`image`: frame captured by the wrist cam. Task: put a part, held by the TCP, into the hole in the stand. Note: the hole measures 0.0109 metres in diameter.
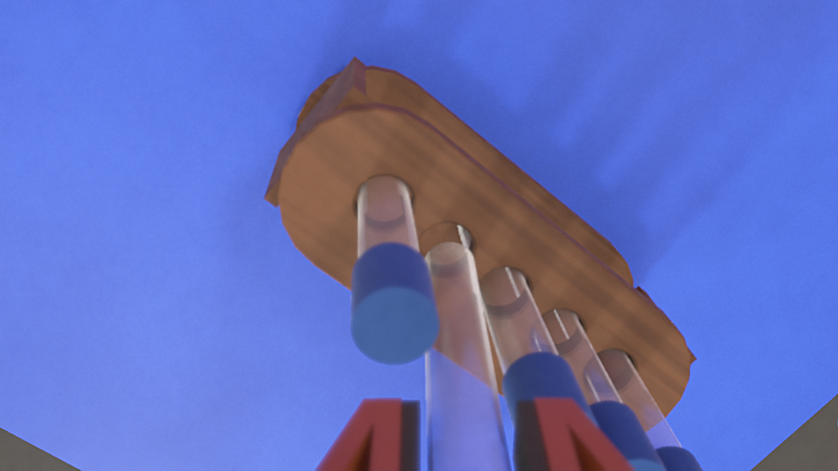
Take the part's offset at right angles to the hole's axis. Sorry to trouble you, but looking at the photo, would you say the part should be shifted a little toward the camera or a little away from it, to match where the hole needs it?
toward

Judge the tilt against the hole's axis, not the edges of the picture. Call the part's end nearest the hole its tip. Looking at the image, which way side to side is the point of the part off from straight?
Right

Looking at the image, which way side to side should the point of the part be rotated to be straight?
Left

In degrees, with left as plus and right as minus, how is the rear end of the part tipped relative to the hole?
+3°

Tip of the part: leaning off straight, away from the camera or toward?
Away

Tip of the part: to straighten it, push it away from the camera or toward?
Toward

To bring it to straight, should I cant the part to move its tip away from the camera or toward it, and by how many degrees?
Tip toward the camera, 2°
